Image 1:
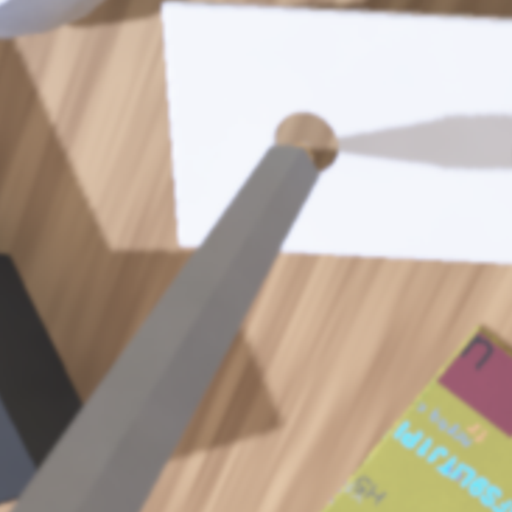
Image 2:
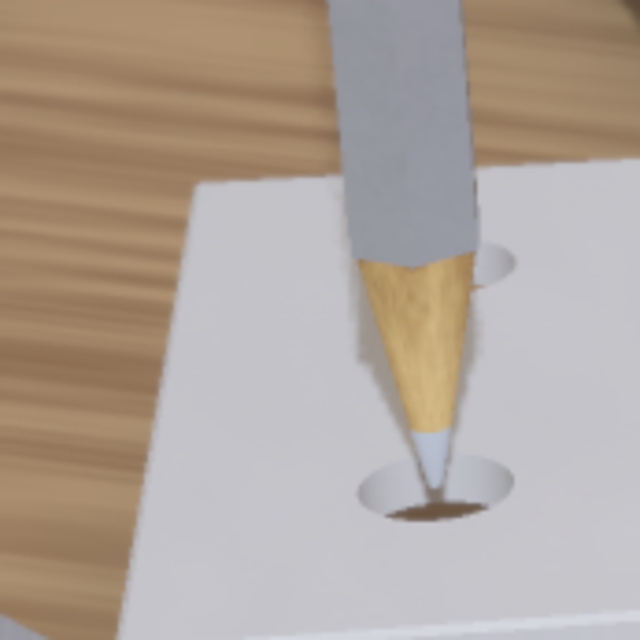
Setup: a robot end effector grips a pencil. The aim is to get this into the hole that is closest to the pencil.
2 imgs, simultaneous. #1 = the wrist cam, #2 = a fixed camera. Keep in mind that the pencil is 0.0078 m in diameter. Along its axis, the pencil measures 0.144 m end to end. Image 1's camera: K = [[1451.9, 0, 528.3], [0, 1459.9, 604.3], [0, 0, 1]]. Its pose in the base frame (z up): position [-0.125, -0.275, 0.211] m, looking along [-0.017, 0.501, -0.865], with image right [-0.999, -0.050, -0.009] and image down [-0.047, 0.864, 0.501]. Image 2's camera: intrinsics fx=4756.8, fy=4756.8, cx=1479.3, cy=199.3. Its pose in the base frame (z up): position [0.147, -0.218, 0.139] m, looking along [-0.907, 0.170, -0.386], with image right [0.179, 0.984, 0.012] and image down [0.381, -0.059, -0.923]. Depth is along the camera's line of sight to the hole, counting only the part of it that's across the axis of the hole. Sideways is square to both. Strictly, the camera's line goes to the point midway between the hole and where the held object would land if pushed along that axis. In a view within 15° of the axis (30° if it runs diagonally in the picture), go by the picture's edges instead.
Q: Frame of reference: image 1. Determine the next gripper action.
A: It's lined up and straight, so slide it straight in.
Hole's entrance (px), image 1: (305, 145)
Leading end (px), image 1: (305, 145)
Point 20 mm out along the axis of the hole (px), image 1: (281, 185)
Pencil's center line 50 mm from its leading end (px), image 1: (233, 263)
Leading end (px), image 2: (435, 484)
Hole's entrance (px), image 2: (436, 487)
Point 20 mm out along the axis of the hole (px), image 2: (408, 154)
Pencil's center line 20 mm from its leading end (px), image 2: (408, 151)
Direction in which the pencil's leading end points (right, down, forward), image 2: [-0.01, 0.92, 0.39]
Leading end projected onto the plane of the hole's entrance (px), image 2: (435, 486)
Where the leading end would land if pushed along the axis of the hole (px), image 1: (305, 145)
